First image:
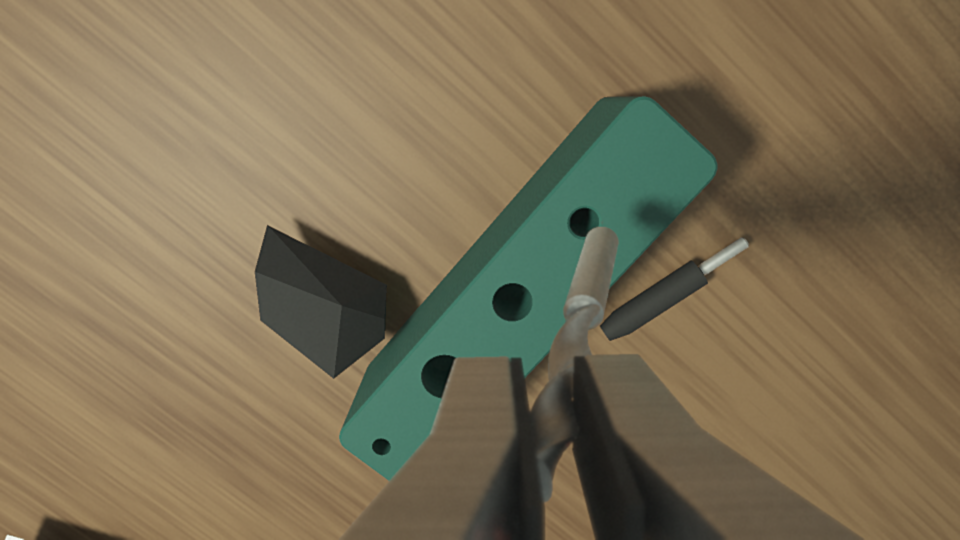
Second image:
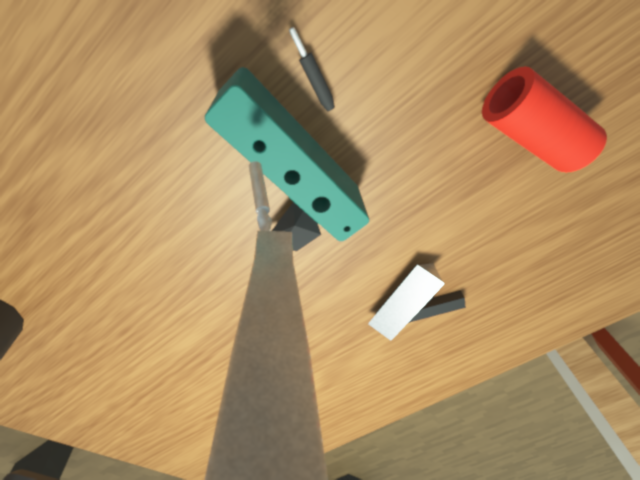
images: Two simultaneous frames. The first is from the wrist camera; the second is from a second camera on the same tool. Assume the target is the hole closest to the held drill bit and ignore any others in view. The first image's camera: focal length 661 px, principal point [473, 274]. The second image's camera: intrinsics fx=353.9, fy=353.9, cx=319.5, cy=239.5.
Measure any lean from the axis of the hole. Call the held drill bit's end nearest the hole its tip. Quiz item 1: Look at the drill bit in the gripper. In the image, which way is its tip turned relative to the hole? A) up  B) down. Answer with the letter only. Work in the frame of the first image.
A
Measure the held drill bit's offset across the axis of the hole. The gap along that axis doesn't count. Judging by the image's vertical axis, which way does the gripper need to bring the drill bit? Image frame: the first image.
Down
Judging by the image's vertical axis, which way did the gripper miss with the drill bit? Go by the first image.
Up
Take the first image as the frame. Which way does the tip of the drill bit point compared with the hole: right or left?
Right
